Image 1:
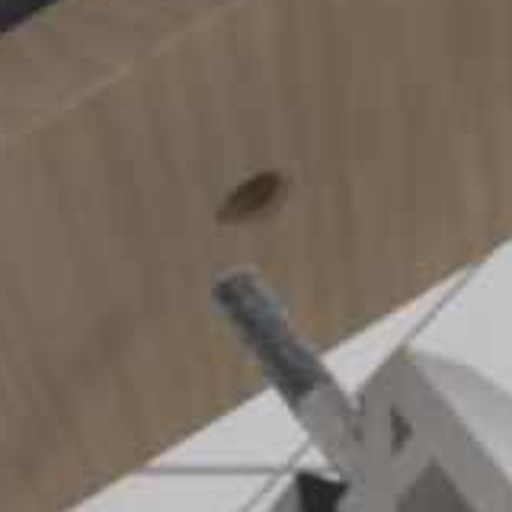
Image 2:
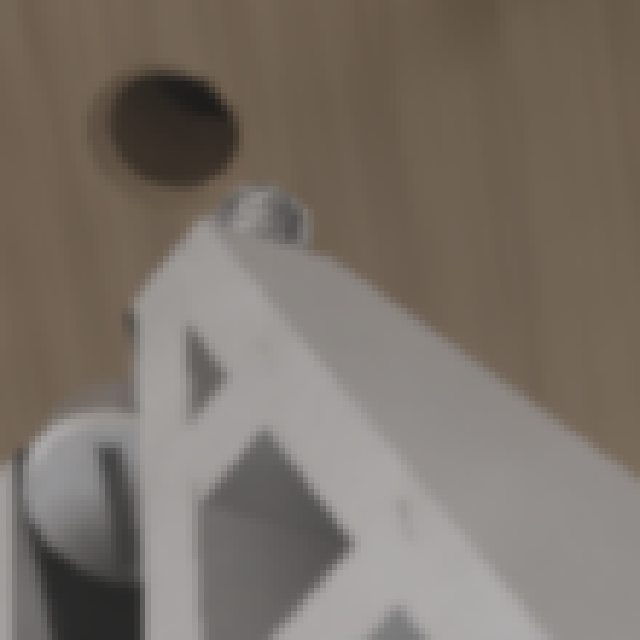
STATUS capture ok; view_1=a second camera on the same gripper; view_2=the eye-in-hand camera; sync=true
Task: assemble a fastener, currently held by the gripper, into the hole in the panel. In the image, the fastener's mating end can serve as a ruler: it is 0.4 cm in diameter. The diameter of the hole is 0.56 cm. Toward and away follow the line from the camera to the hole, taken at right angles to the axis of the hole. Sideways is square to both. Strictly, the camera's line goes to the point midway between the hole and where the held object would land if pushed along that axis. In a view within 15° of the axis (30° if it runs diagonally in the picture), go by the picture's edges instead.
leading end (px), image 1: (229, 283)
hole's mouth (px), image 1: (252, 204)
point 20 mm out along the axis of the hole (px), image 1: (408, 405)
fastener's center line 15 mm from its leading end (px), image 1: (346, 439)
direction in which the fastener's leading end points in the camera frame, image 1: [-0.46, -0.74, 0.49]
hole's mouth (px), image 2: (168, 137)
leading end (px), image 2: (264, 224)
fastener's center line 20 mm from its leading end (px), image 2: (134, 478)
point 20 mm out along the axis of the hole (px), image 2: (34, 372)
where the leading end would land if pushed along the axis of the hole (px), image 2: (295, 165)
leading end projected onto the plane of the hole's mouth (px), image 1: (190, 230)
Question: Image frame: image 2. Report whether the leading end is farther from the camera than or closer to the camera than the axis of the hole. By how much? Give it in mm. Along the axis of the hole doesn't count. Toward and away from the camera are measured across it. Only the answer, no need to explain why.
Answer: closer, 2 mm
